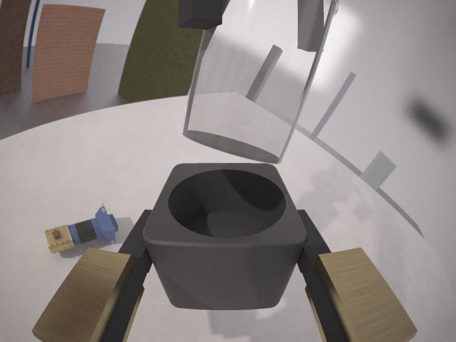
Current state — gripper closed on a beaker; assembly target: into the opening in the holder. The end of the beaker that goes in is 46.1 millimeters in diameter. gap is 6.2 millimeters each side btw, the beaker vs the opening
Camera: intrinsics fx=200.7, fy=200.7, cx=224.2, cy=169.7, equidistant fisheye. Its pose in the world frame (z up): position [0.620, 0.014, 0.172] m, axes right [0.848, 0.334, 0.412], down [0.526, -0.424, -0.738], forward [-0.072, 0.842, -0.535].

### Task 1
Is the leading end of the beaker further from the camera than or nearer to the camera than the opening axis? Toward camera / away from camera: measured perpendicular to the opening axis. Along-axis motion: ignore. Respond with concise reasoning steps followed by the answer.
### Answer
Tip at [232, 145], opening at [227, 195]
Gap along the axis ≈ 25.3 mm
Pushed straight in, it lands at [231, 193]
Its miss has a component of 2.7 px further from the camera
Scale that way ≈ 1.1 px/mm
Offset = 2.7 / 1.1 = 2.5 mm
Answer: Further

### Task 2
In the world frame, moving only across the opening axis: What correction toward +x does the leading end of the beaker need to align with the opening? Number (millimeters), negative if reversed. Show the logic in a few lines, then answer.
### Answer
Move to the right ≈ -2.1 mm, along [0.86, 0.31, 0.42]
Move further from the camera ≈ -2.5 mm, along [-0.28, 0.95, -0.13]
x: -2.1 × 0.86 + -2.5 × -0.28 = -1.1 mm
Answer: -1.1

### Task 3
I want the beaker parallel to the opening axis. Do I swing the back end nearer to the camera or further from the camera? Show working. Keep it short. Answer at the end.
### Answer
If it were straight, the beaker would be seen about 70° from end-on
It's seen about 83° from end-on
Its back end leans 83 - 70 = 13° further from the camera, so its tip points nearer to the camera
Answer: Nearer

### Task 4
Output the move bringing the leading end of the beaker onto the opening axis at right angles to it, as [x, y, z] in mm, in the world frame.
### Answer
[-1.1, -3.0, -0.5]

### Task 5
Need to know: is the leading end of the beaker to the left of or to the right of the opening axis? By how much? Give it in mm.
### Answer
Right, 2.1 mm

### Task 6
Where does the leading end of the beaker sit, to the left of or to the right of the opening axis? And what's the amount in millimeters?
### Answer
Right, 2.1 mm

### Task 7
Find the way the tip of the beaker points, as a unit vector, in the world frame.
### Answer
[0.24, -0.27, -0.93]

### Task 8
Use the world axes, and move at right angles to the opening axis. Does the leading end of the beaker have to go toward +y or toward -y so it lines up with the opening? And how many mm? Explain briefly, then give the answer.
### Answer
Move to the right ≈ -2.1 mm, along [0.86, 0.31, 0.42]
Move further from the camera ≈ -2.5 mm, along [-0.28, 0.95, -0.13]
y: -2.1 × 0.31 + -2.5 × 0.95 = -3.0 mm
Answer: -y, 3.0 mm

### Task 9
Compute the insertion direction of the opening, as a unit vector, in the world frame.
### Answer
[0.44, 0.00, -0.90]

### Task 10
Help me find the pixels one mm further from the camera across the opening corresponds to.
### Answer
1.1

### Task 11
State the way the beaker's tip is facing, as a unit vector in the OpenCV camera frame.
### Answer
[-0.28, 0.93, 0.25]

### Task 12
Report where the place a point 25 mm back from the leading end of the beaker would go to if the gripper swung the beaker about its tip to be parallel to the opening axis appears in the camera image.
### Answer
[232, 89]

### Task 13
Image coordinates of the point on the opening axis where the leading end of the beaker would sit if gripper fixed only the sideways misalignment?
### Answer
[227, 147]
